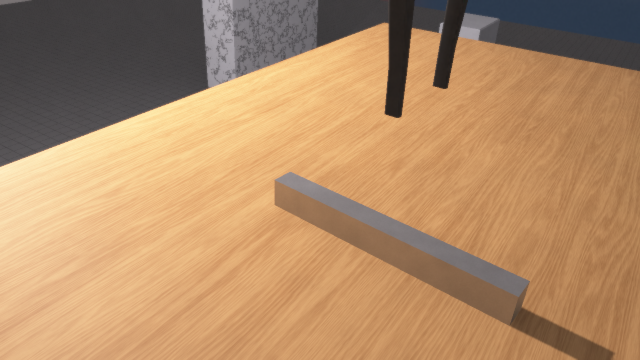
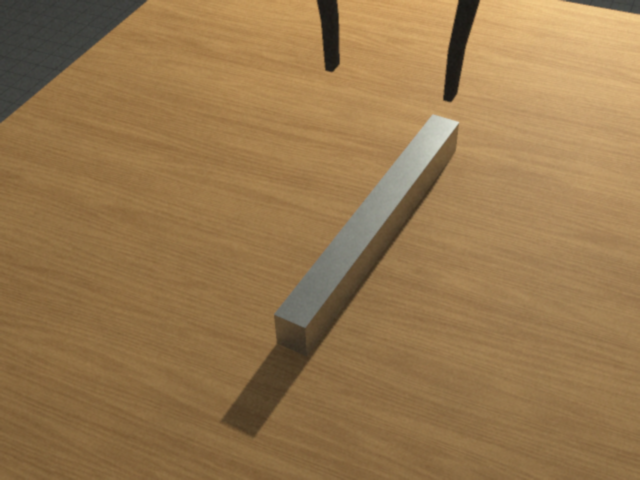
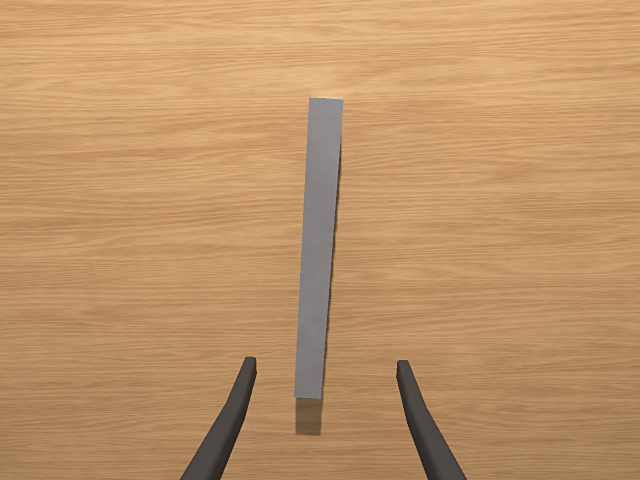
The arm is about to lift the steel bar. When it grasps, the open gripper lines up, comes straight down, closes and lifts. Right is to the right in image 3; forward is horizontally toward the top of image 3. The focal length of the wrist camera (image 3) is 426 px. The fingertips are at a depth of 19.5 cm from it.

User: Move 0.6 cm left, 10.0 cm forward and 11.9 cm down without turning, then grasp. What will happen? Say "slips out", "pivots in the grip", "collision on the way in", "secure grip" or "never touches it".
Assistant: pivots in the grip

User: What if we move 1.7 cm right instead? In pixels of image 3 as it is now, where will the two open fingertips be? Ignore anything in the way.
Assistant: (293, 367) and (434, 369)

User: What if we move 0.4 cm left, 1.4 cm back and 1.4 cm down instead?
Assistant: (253, 373) and (382, 376)

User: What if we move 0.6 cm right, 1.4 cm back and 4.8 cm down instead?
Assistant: (281, 336) and (392, 339)

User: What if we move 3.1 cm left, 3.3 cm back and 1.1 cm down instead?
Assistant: (202, 407) and (328, 410)

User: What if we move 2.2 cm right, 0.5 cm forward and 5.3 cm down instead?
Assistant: (308, 303) and (421, 305)

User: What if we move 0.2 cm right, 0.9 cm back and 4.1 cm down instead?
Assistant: (273, 335) and (388, 338)

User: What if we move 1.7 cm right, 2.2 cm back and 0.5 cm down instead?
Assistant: (294, 399) and (427, 402)

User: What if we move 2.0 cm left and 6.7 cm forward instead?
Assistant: (199, 227) and (356, 229)
